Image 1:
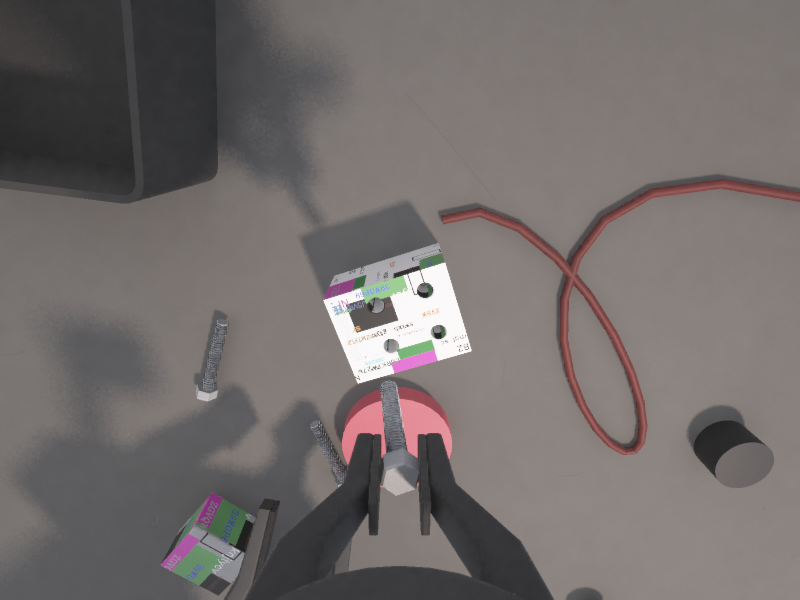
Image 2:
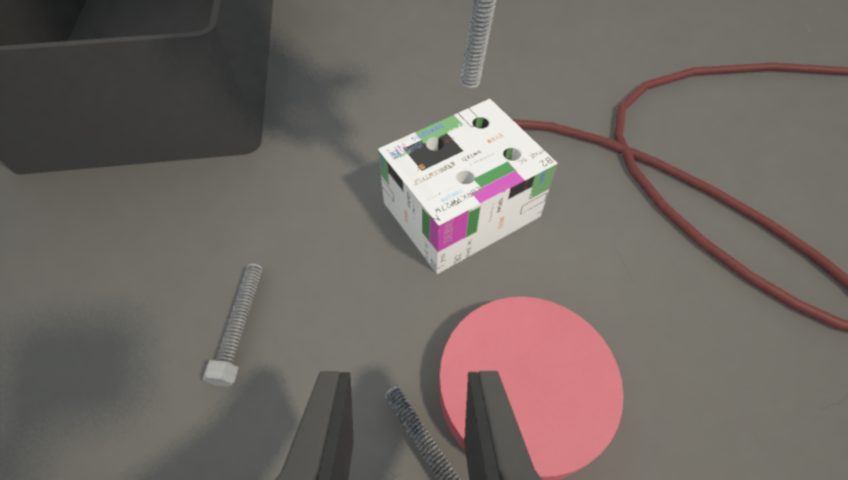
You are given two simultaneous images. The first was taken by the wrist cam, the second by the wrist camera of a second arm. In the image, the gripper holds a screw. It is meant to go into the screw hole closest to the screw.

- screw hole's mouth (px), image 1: (391, 346)
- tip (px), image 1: (388, 387)
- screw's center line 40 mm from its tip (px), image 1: (399, 468)
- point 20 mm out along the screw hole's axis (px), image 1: (390, 370)
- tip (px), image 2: (469, 82)
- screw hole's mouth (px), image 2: (465, 176)
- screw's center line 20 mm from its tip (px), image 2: (481, 18)
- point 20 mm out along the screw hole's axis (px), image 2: (469, 135)
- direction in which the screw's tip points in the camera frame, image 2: [-0.08, 0.59, 0.80]
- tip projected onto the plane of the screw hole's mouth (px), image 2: (462, 169)
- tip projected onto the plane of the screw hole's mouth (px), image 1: (390, 338)
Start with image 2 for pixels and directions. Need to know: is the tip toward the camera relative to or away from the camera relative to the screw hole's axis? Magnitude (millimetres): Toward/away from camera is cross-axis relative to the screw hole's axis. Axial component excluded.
away, 3 mm
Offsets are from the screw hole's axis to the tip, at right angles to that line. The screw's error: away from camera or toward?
Away from the camera.
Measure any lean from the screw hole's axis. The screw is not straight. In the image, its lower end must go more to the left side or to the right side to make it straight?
right
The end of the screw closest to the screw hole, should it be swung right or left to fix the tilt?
It should be swung right.
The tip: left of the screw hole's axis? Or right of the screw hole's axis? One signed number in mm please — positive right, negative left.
-1
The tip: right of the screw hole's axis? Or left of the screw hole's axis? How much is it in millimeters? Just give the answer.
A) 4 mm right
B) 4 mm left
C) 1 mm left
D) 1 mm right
C
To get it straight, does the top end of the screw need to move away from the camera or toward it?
Toward
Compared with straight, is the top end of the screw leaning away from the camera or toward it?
Away
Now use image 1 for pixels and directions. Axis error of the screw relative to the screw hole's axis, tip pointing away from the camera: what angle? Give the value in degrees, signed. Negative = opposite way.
1
